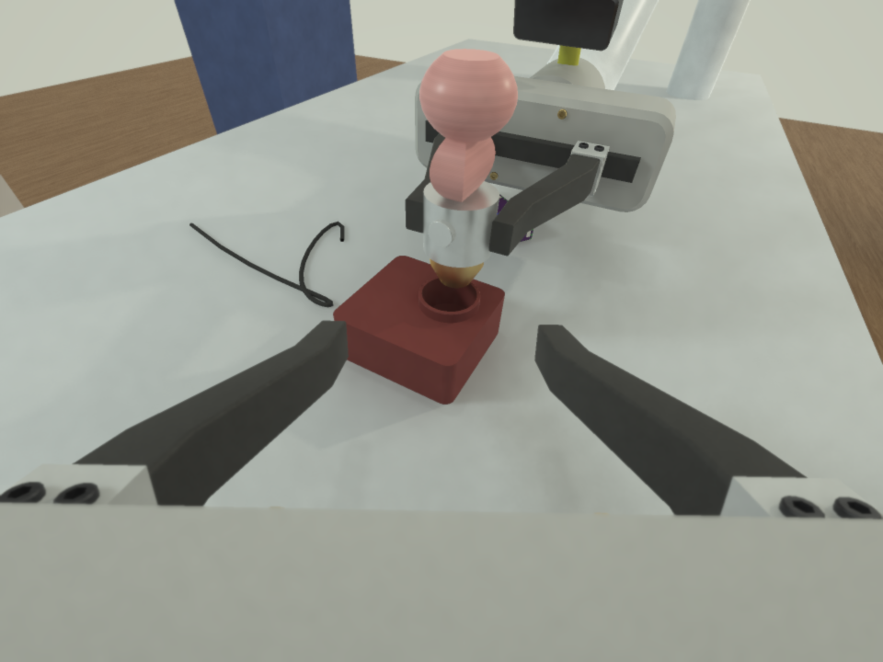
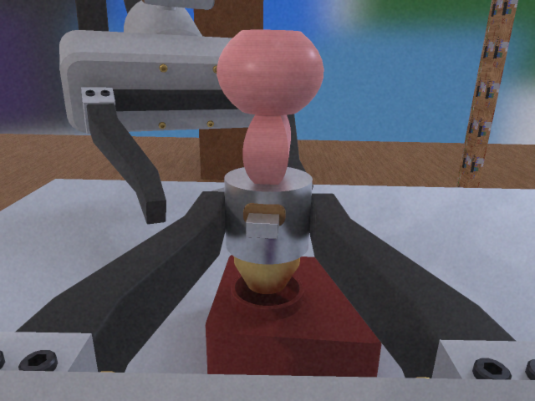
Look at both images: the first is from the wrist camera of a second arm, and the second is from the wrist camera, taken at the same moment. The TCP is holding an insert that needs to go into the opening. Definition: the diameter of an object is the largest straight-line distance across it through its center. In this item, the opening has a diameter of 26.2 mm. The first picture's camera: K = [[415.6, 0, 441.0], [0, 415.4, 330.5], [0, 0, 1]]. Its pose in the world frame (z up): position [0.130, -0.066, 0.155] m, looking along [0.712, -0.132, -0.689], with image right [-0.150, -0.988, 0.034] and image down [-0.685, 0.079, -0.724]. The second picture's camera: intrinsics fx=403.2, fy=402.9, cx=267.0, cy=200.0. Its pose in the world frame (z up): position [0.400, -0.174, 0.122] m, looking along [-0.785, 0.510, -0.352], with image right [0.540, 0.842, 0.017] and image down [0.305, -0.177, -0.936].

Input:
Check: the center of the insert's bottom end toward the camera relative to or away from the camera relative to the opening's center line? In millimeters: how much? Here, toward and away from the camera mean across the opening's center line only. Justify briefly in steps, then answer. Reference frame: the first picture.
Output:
The first picture: tip at (455, 278), opening at (449, 293)
The second picture: tip at (266, 283), opening at (267, 286)
Let g be the gap along the axis, d the offset away from the first picture's camera, and s the offset to the right in the first picture
s ≈ 2.4 mm
In the first picture it looks 7.3 mm out along the axis: 0.78 g + 0.62 d = 7.3
In the second picture it looks 1.2 mm out along the axis: 0.84 g - 0.5 d - 0.2 s = 1.2
Solving: g = 5.2 mm, d = 5.3 mm
Final answer: 5.3 mm away
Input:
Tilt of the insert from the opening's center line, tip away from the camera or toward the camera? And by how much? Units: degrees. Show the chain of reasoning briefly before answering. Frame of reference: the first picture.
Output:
Tip at (455, 278)
50 mm back along its center line: (462, 175)
If it were straight, that would be at (462, 175)
The difference has a component of 0.0 px toward the camera
At about 1.06 px/mm, that's 0.0 / 1.06 = 0.0 mm
Its upper end leans asin(0.0 / 50) = 0° that way
Final answer: 0°
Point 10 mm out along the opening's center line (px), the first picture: (450, 276)
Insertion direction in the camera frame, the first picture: [-0.03, 0.72, 0.69]
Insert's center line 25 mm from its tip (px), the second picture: (267, 224)
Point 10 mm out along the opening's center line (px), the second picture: (267, 264)
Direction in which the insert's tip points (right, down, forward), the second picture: [-0.02, 0.94, 0.35]
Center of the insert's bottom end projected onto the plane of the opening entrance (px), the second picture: (266, 294)
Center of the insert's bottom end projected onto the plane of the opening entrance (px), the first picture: (454, 287)
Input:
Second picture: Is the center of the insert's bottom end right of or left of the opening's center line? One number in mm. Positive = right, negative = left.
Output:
-0.3
